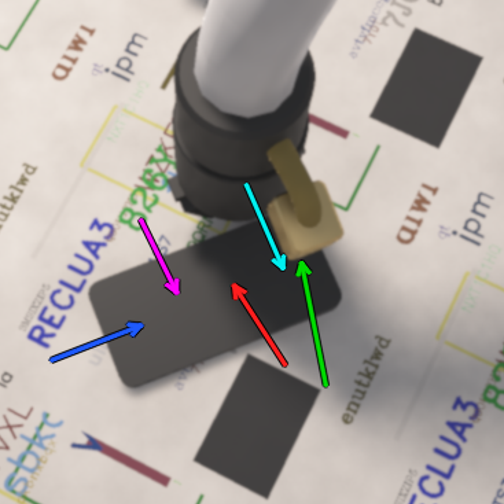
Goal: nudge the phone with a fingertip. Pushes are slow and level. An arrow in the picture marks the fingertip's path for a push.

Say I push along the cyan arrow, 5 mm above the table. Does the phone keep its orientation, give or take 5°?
No
